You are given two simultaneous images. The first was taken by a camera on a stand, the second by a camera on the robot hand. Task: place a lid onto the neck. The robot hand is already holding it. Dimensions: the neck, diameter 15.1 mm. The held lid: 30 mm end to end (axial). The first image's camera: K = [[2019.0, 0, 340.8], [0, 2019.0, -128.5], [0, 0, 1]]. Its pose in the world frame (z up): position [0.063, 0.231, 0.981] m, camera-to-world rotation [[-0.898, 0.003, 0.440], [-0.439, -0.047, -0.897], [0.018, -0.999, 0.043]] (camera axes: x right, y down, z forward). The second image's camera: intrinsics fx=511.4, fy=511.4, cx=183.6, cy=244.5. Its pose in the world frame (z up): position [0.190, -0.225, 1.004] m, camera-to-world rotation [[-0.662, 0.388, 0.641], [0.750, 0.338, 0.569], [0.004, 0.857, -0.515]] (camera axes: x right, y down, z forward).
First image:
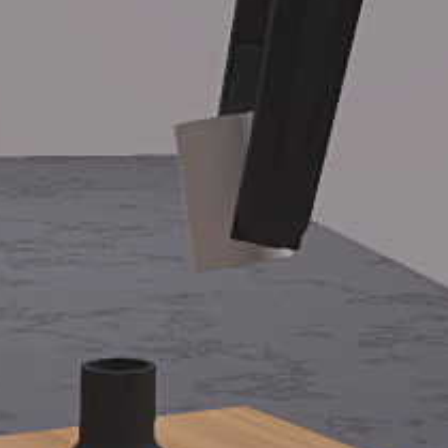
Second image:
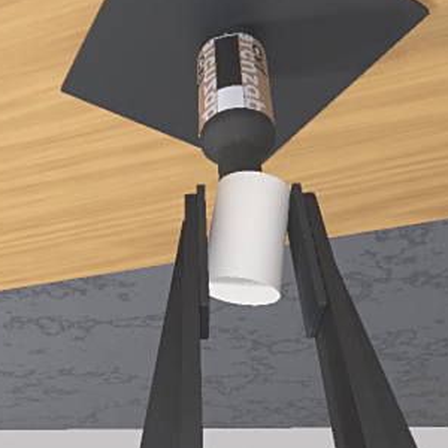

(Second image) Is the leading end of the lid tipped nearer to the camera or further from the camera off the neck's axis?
nearer
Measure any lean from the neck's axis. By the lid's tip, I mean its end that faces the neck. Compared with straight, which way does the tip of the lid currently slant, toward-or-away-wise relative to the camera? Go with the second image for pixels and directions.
Toward the camera
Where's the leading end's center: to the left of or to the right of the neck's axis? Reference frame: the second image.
right
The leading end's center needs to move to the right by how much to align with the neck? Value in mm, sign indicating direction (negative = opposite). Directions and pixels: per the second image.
-3.7
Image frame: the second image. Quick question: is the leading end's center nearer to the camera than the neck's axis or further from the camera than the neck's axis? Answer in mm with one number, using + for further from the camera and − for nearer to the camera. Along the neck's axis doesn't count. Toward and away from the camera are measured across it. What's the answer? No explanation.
-24.9
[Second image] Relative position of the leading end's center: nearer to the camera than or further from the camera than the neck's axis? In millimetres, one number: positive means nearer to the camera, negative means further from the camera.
24.9
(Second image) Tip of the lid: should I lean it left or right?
Left.
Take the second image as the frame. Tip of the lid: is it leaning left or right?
Right.
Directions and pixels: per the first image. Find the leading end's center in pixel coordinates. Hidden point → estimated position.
[242, 265]
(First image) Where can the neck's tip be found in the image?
[118, 364]
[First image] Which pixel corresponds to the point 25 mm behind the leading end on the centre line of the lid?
[225, 143]
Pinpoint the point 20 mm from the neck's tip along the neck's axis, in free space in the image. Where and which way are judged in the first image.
[120, 264]
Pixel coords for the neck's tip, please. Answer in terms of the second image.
[241, 189]
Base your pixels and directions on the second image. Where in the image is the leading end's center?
[253, 190]
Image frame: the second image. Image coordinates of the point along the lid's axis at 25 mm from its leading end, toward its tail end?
[242, 273]
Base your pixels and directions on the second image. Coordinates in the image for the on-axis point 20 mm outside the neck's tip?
[245, 240]
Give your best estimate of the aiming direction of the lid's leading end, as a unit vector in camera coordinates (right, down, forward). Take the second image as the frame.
[0.17, -0.90, 0.40]
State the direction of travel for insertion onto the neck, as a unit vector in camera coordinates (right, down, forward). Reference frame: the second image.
[0.00, -0.86, 0.51]
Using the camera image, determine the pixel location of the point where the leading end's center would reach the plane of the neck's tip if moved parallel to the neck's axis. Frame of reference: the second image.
[248, 138]
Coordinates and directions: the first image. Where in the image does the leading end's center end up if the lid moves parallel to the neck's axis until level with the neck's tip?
[240, 360]
